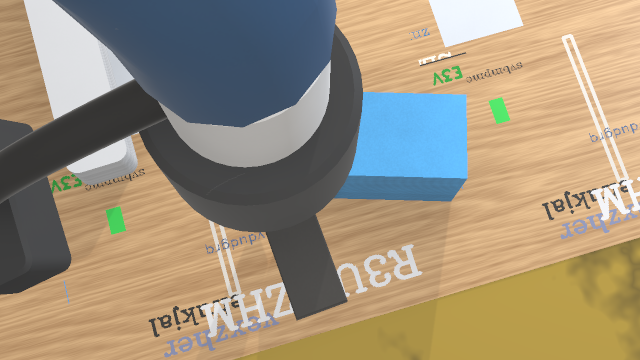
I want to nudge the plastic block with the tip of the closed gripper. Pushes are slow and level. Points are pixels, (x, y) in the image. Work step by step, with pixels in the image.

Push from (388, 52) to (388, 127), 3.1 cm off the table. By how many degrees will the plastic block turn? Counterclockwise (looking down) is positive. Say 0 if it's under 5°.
Center of mass: (386, 148)
The line of the push goes through the center of mass.
That leaves almost no lever to turn it.
Answer: 0
